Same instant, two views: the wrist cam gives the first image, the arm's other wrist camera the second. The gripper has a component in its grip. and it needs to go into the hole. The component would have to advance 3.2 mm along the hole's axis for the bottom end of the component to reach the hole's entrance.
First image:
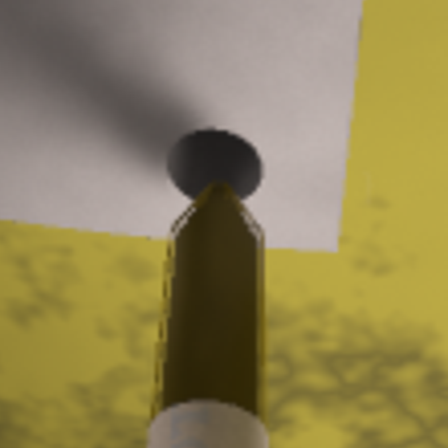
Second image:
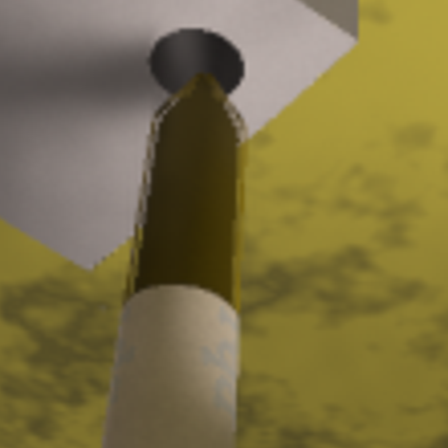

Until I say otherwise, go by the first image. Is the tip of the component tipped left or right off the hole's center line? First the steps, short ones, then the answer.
Tip at (219, 189)
30 mm back along its center line: (211, 355)
If it were straight, that would be at (198, 351)
The difference has a component of 13.3 px right
At about 9.35 px/mm, that's 13.3 / 9.35 = 1.4 mm
Its tail end leans asin(1.4 / 30) = 3° that way, so its tip points left
So: left
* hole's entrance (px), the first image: (214, 168)
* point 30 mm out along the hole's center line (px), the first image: (192, 325)
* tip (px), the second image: (204, 80)
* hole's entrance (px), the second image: (196, 66)
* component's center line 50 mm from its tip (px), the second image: (174, 383)
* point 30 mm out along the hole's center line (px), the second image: (168, 226)
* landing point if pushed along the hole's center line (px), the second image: (206, 66)
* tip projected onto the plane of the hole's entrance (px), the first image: (221, 174)
